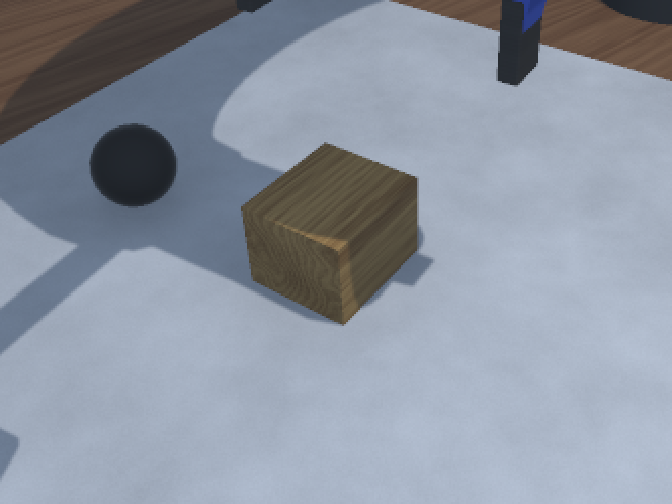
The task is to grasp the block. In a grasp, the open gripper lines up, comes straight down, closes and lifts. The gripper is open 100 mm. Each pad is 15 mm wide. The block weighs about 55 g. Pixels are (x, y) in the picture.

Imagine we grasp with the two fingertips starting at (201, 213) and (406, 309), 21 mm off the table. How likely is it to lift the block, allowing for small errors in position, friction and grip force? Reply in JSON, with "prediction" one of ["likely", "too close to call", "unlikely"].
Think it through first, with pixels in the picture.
Way in: clear.
The fingers overlap it by 17 mm from their tips.
Width at the pads: 45 mm
Once gripped, the pads press on it head-on.
Weight: about 55 g
Center of mass: (334, 229), 24 mm horizontally from the middle of where it's gripped
The pads can hold that.
Answer: {"prediction": "likely"}
